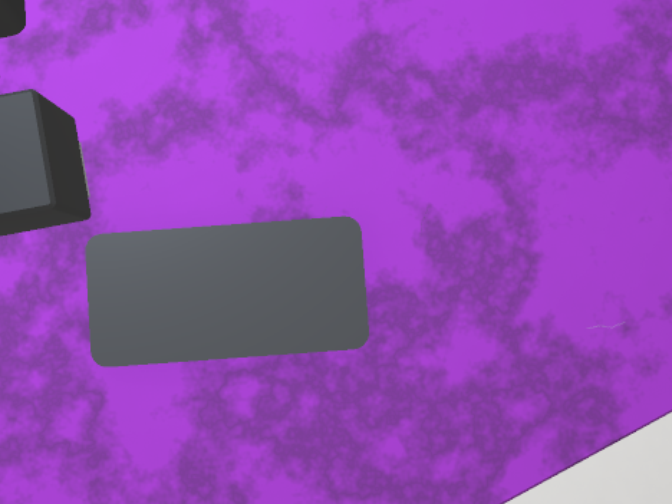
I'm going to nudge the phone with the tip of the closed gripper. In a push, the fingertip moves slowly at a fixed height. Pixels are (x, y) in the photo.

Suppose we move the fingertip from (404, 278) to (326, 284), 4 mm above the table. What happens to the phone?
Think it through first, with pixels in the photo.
In the photo, it goes mostly left.
The center of mass is at (227, 291).
The push's line passes through the center of mass.
Pushing left, through the center of mass, slides it with almost no turn.
Answer: It slides along with almost no turn.
